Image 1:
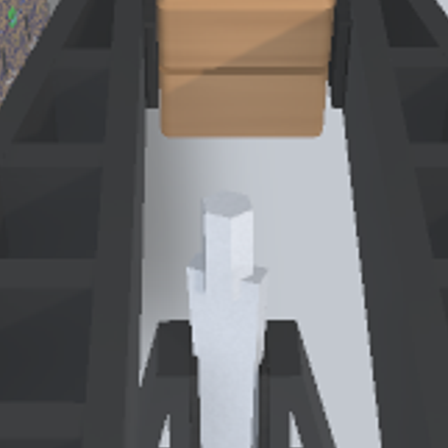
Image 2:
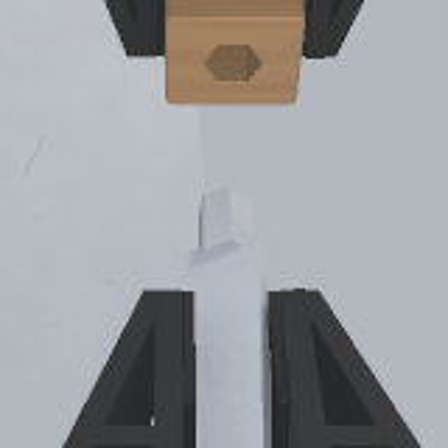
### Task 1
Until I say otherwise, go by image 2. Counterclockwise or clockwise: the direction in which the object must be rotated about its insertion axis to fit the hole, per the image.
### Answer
clockwise
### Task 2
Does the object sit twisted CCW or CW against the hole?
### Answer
It sits twisted 23° CCW.
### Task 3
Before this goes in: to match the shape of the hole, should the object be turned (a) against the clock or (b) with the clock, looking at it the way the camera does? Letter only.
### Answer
b
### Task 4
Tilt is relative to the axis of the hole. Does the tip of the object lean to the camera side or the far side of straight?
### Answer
It leans to the far side, by 21°.
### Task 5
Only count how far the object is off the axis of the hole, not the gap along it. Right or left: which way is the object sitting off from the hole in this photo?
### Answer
left
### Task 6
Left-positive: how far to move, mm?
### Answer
-1.3 mm
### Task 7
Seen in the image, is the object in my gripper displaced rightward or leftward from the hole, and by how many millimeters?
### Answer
Leftward, 1.3 mm
